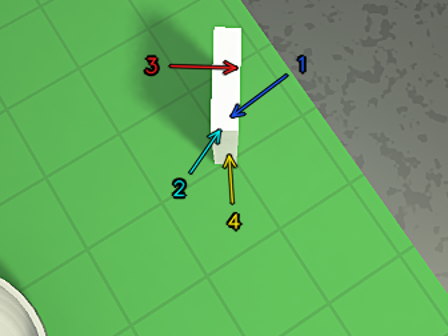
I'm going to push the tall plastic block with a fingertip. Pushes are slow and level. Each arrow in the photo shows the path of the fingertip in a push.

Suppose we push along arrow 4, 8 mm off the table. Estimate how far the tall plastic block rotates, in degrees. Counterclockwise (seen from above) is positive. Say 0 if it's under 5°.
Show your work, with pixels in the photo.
The push goes from (232, 203) to (229, 156).
In the photo, it goes mostly up.
The center of mass is at (226, 103). Projected to the push's height, it's at (226, 118).
The push's line passes through the center of mass.
Pushing up, through the center of mass, slides it with almost no turn.
Answer: 0
